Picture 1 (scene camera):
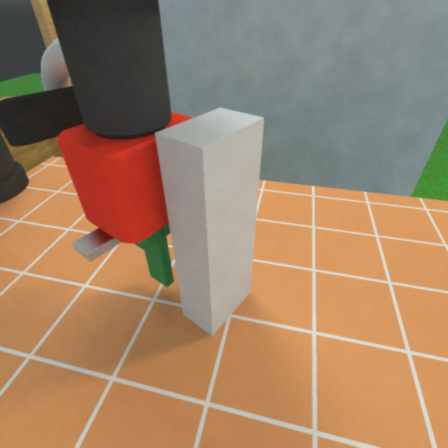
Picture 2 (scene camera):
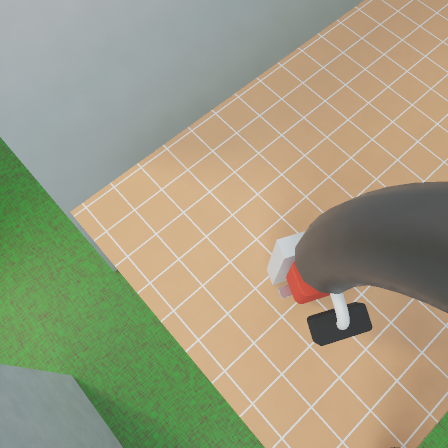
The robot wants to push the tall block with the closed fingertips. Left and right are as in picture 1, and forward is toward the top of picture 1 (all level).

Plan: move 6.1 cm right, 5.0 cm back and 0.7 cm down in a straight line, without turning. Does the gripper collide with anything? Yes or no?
Yes
